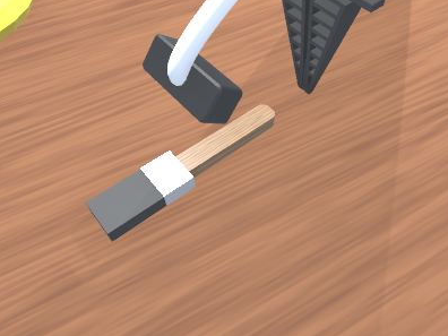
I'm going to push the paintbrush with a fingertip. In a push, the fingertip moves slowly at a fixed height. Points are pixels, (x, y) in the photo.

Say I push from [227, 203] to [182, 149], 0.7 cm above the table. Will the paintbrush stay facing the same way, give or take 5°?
No.
